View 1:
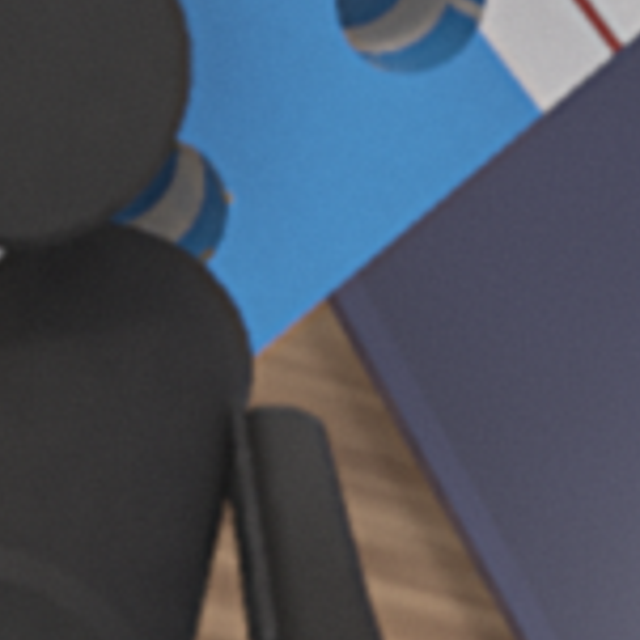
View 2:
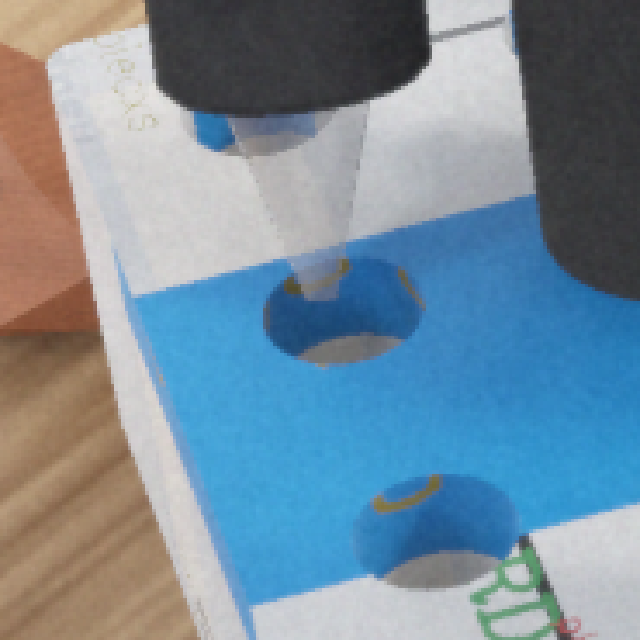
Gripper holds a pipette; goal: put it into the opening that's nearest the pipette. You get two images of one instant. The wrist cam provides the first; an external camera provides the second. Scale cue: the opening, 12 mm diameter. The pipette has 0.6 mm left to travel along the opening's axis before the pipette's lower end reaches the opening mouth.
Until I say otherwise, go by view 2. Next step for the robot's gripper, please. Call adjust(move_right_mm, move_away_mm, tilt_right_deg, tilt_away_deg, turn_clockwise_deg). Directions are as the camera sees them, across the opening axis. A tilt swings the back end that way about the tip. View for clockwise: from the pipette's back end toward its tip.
adjust(1.4, -1.2, -3, -23, 0)
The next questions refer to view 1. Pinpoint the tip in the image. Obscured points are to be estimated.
(147,240)
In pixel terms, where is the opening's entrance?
(150,214)
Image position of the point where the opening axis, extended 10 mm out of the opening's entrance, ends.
(181,256)
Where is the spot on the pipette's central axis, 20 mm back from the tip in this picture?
(97,379)
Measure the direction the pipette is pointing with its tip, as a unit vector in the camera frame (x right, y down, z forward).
[0.20, -0.28, 0.94]
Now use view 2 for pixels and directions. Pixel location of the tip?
(321,297)
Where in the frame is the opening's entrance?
(343,310)
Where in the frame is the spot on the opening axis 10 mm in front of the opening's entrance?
(325,204)
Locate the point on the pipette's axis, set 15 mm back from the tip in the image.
(297,96)
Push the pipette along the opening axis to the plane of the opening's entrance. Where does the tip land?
(322,302)
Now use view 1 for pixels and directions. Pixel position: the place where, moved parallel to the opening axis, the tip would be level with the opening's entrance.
(145,238)
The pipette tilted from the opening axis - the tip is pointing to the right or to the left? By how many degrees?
right, 21.6°
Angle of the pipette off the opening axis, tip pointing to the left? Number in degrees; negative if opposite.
-21.6
